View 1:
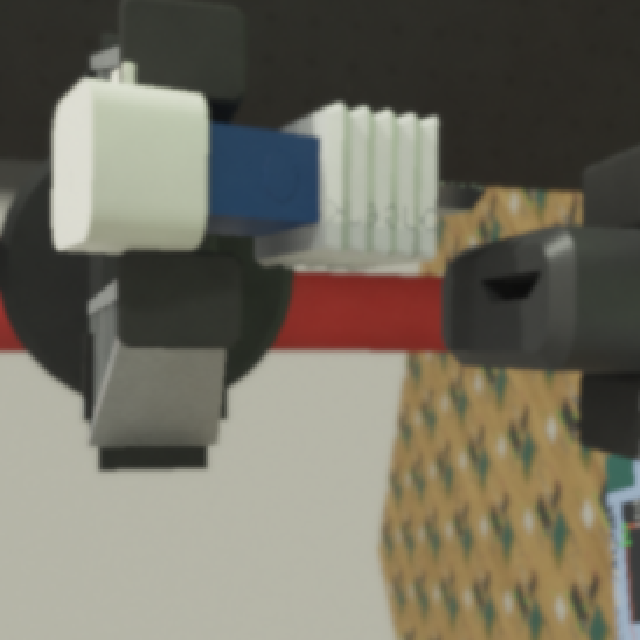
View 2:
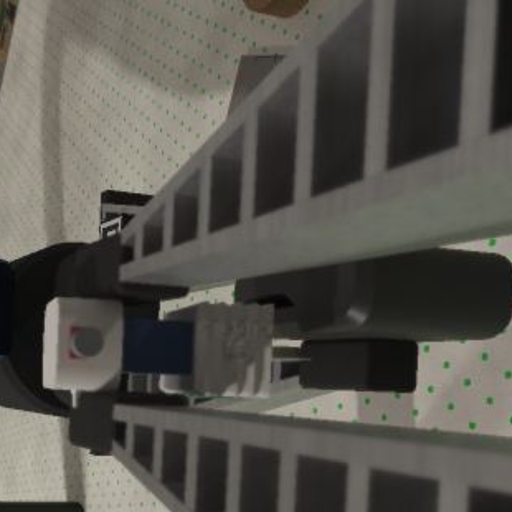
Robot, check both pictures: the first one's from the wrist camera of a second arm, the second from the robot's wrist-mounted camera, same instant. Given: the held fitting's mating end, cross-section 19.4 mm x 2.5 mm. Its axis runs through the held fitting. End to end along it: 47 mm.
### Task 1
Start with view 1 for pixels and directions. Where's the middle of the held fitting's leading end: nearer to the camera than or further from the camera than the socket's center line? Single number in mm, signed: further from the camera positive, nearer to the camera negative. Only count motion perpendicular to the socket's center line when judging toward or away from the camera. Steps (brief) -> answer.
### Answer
View 1: tip at (451, 206), socket at (508, 288)
View 2: tip at (291, 354), socket at (265, 302)
Let g be the gap along the axis, d the offset away from view 1's camera, and s the offset downward in view 1
s ≈ -9.7 mm
In view 1 it looks 7.8 mm out along the axis: 0.93 g + 0.35 d + 0.01 s = 7.8
In view 2 it looks -5.9 mm out along the axis: 0.84 g - 0.55 d + 0.01 s = -5.9
Solving: g = 2.9 mm, d = 14.9 mm
Answer: 14.9
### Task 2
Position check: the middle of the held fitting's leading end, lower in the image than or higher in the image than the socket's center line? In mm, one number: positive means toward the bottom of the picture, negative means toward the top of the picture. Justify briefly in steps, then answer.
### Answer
Tip at (451, 206), socket at (508, 288)
Gap along the axis ≈ 2.8 mm
Pushed straight in, it lands at (472, 207)
Its miss has a component of 78.2 px toward the top of the picture
Scale that way ≈ 8.05 px/mm
Offset = 78.2 / 8.05 = 9.7 mm
Answer: -9.7
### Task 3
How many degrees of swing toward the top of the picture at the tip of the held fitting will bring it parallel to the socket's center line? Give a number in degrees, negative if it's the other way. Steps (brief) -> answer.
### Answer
Tip at (451, 206)
30 mm back along its center line: (224, 183)
If it were straight, that would be at (213, 190)
The difference has a component of 5.6 px toward the top of the picture
At about 8.6 px/mm, that's 5.6 / 8.6 = 0.7 mm
Its rear end leans asin(0.7 / 30) = 1° that way, so its tip points toward the bottom of the picture
Answer: 1
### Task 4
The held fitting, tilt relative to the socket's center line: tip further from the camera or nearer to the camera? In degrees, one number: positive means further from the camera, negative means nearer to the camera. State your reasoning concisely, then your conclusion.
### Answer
If it were straight, the held fitting would be seen about 72° from end-on
It's seen about 61° from end-on
Its rear end leans 72 - 61 = 11° nearer to the camera, so its tip points further from the camera
Answer: 11
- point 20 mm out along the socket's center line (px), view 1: (342, 281)
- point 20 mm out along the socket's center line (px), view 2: (178, 296)
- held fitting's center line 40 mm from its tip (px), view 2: (85, 346)
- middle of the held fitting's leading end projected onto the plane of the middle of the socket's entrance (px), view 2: (303, 355)
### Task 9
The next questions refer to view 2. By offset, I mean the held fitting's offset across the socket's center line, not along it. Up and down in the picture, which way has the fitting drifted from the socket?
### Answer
Down
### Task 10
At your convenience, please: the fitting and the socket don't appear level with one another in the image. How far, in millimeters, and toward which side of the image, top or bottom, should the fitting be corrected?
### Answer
Toward the top, 10.0 mm
